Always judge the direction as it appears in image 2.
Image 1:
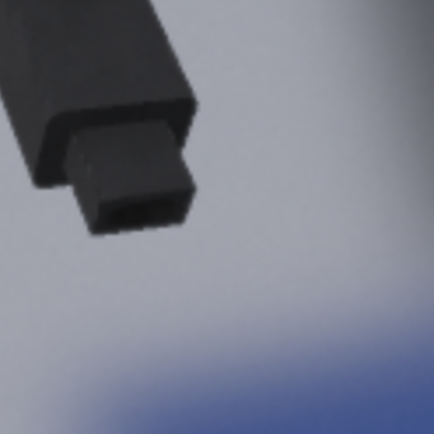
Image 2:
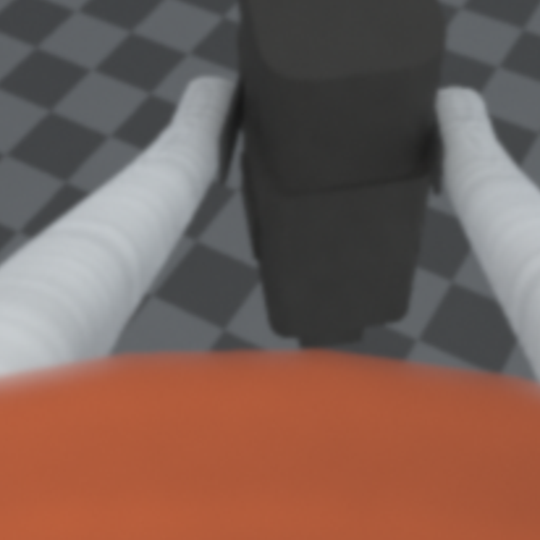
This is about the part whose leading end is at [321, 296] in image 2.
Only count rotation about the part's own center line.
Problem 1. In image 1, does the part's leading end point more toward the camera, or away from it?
toward
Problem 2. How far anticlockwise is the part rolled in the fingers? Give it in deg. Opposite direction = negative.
13.3
